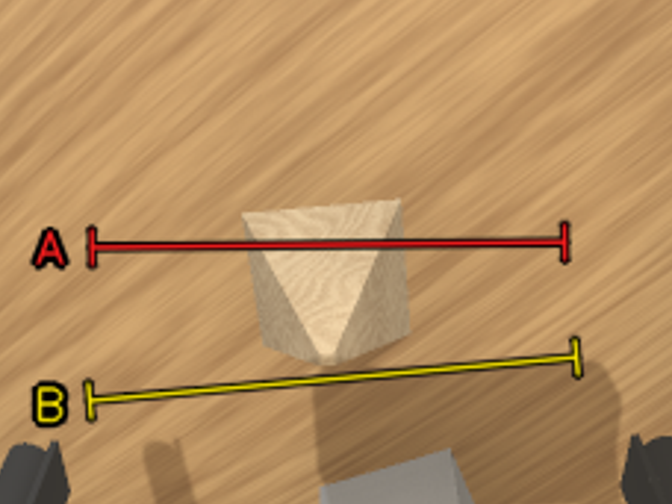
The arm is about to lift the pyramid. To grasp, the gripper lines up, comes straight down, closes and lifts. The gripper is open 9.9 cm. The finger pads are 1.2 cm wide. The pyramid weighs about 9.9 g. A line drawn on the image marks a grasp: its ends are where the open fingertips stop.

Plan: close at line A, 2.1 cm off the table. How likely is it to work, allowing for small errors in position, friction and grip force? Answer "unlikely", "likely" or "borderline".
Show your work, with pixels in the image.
Open fingertips: (92, 247) and (564, 242)
Way in: clear.
Between the pads: nothing. They close 0.4 cm to the side of it.
Answer: unlikely
